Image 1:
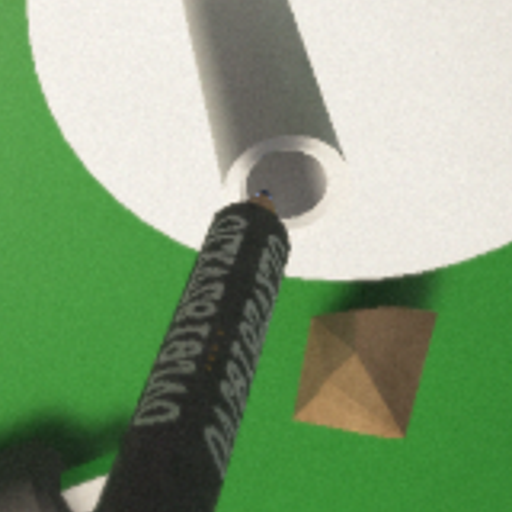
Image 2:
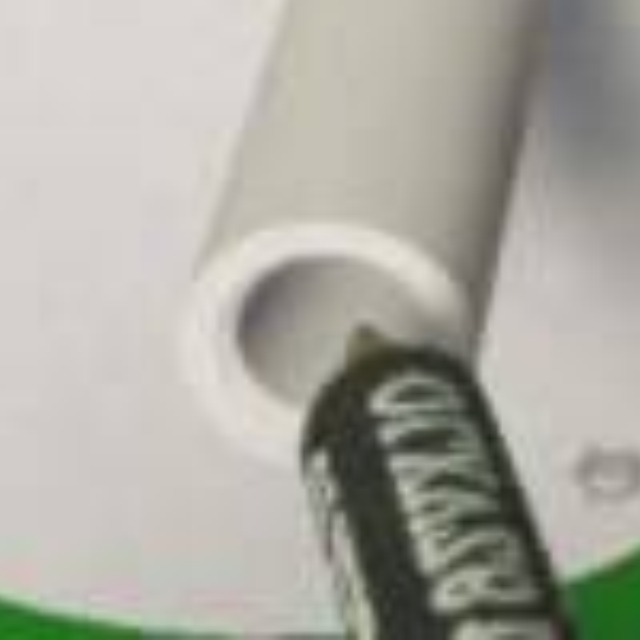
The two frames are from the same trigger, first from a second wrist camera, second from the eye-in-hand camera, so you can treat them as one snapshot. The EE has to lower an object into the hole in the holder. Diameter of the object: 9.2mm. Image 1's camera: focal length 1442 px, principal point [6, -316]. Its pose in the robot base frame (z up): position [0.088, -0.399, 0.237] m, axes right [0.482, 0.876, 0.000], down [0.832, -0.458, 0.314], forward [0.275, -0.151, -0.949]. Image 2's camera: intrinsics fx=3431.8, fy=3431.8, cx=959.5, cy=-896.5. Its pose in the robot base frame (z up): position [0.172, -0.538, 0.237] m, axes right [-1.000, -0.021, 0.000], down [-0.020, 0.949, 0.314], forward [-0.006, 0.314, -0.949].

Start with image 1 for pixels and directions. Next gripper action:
Swing the object's tail end 16 deg to the right and 15 deg further from the camera, pivoting on its leading end. Shift the object 2.7 mm to the right and 1.5 mm further from the camera. Then push it straight in.
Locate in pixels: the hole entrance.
[288, 189]
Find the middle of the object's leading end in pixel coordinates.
[265, 193]
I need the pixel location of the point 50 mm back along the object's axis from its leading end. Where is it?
[171, 463]
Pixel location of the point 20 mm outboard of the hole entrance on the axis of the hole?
[322, 310]
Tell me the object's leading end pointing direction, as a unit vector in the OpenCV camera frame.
[0.33, -0.14, 0.93]
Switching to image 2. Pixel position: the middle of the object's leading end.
[362, 334]
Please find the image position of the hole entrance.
[328, 349]
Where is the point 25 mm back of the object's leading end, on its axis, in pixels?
[445, 587]
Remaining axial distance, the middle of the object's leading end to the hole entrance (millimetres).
1.7 mm
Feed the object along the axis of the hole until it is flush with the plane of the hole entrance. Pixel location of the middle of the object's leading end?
[367, 312]
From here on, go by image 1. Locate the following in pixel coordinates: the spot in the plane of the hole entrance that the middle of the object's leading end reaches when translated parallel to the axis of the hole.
[263, 184]
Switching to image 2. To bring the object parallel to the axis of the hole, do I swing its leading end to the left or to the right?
right
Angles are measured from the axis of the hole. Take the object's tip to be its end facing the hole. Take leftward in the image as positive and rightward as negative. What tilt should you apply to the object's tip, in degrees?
-14°
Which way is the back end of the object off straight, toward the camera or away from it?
Toward the camera, by 17°.
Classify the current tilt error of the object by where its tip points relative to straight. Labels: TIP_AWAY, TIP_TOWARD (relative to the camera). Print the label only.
TIP_AWAY
